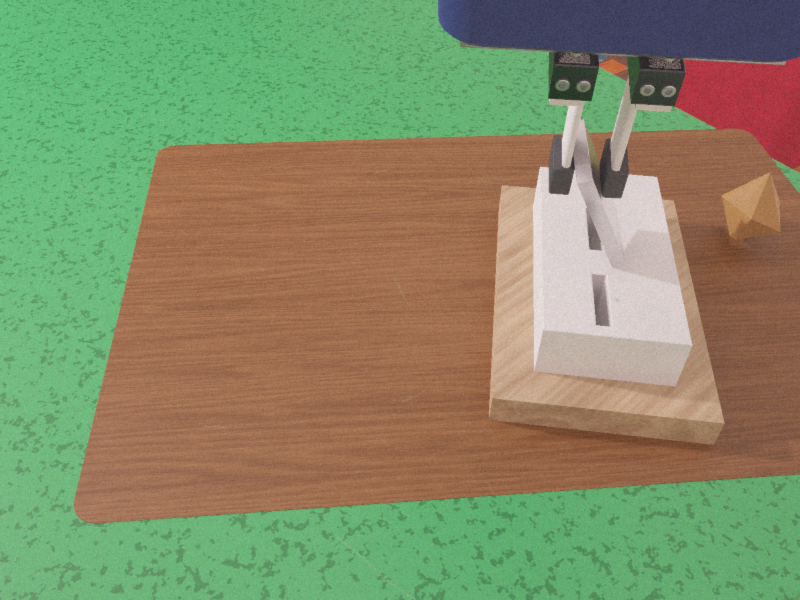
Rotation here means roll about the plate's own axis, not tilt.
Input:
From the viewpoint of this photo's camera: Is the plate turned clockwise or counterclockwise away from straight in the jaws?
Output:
Counterclockwise
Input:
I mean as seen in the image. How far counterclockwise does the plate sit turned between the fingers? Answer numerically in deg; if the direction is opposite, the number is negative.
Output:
6
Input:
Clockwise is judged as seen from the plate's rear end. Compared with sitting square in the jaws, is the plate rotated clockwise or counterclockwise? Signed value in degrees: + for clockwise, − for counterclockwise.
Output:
-6
